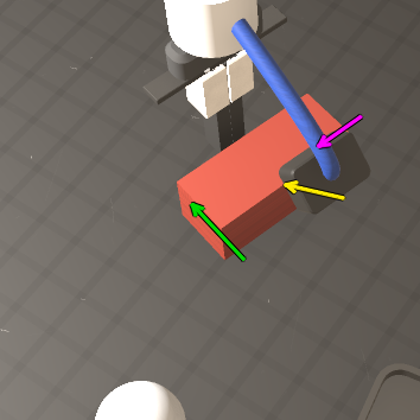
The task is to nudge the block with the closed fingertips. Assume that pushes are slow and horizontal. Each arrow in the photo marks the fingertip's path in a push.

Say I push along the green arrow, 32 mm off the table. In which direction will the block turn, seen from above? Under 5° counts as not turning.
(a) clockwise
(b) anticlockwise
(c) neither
a
